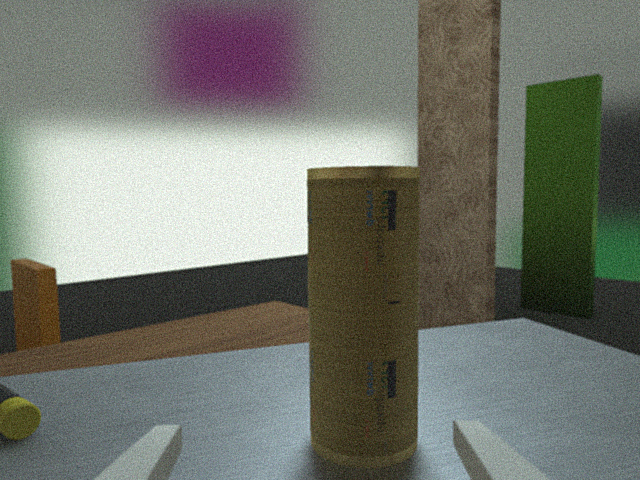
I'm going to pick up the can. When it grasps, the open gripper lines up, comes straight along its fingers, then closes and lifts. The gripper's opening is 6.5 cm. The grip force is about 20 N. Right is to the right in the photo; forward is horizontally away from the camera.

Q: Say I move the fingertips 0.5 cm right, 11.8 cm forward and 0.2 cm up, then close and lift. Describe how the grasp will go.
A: A finger hits the can on the way in.

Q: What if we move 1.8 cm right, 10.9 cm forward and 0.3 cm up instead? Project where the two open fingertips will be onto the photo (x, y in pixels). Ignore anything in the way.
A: [286, 314] and [430, 312]

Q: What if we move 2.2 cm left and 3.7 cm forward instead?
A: [144, 380] and [353, 377]

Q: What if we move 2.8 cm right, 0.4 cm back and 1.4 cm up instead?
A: [298, 385] and [581, 381]

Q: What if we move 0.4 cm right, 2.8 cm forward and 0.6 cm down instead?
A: [220, 411] and [440, 408]

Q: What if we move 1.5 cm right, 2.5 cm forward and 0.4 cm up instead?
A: [258, 380] and [483, 377]
